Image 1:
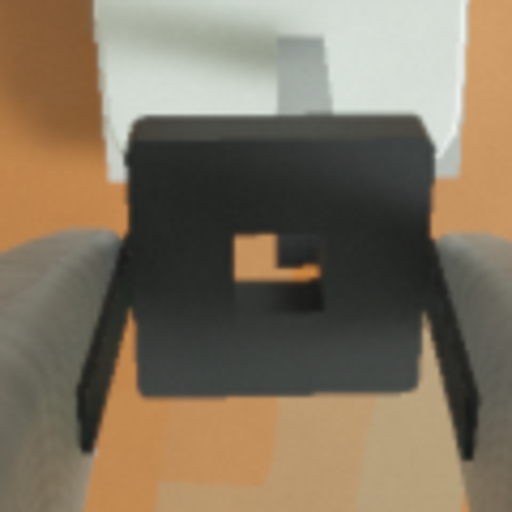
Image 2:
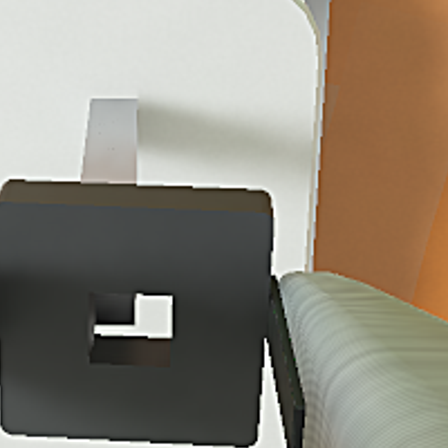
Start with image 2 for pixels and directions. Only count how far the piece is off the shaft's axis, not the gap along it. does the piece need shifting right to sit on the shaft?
no
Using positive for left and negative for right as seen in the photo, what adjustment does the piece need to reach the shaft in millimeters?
+2.9 mm
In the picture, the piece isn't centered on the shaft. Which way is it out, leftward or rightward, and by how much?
Rightward, 2.9 mm
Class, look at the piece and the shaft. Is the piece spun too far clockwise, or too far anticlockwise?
clockwise
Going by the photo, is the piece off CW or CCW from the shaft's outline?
It's off 2° CW.
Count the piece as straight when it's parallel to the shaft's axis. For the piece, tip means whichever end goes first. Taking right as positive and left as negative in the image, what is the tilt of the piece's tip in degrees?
3°
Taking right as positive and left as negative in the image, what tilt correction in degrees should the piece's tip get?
-3°
